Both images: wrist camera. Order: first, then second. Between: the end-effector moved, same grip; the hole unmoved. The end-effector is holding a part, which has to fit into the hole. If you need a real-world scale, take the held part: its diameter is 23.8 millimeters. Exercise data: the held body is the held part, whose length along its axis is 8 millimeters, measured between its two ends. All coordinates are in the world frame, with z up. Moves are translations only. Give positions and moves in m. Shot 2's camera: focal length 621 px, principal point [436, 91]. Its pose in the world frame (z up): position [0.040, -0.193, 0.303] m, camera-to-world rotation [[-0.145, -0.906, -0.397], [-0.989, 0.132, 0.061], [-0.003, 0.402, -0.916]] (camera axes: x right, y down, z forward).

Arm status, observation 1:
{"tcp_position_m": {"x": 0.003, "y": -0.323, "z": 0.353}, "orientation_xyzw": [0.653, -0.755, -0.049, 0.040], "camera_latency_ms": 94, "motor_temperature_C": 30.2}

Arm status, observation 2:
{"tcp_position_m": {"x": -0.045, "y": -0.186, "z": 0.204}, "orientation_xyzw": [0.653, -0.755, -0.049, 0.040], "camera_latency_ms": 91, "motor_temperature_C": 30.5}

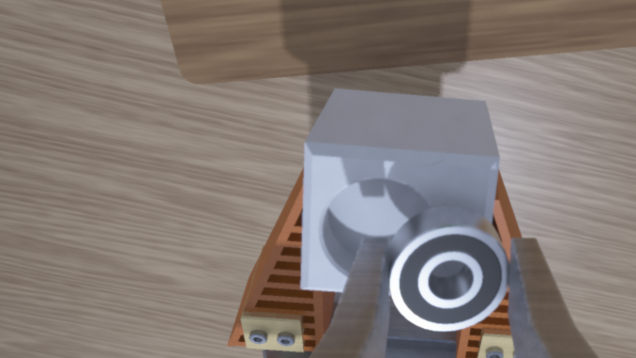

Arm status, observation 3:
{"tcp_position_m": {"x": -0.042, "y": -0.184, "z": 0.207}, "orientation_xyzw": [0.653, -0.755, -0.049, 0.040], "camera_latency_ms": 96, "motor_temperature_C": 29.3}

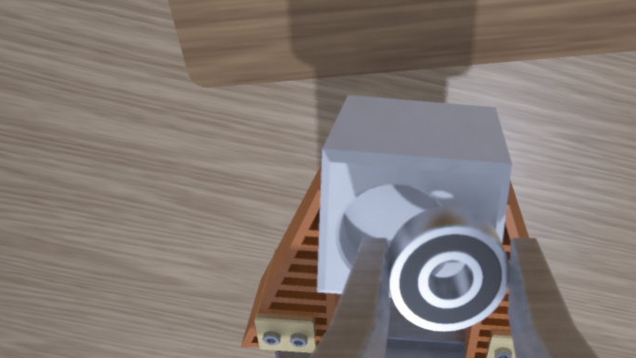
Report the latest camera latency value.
96 ms

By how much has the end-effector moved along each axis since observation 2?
{"x": 0.003, "y": 0.002, "z": 0.003}

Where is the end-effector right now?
{"x": -0.042, "y": -0.184, "z": 0.207}
